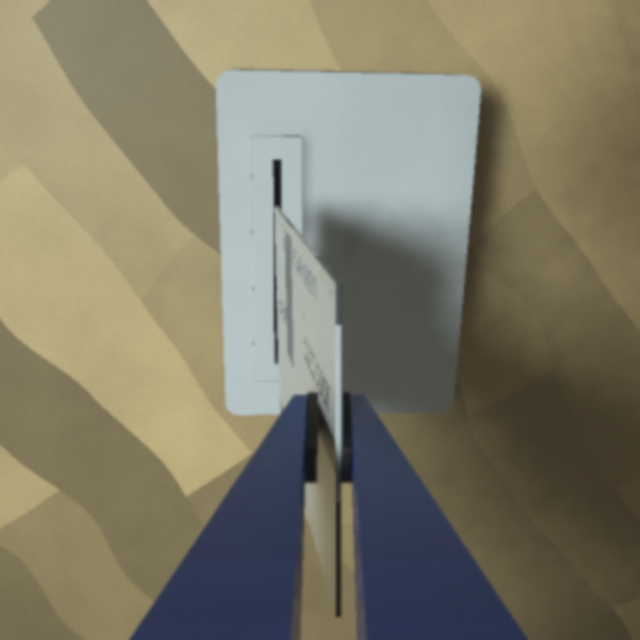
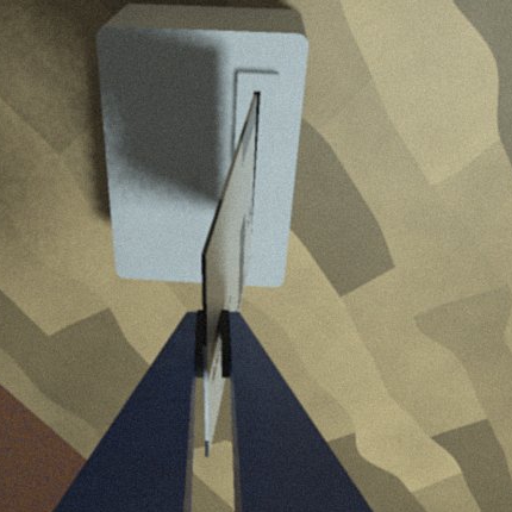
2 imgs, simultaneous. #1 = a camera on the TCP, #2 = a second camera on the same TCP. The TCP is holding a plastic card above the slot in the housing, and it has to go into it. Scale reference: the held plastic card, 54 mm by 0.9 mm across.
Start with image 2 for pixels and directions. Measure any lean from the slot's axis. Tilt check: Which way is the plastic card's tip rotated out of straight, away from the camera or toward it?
The tip is rotated 2° toward the camera.
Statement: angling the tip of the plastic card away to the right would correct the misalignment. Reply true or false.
false
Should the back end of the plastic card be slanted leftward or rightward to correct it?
It should be slanted rightward.
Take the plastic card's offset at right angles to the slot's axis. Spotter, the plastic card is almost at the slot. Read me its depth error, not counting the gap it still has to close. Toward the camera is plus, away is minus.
+7.2 mm
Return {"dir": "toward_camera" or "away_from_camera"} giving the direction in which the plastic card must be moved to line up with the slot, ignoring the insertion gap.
{"dir": "away_from_camera"}
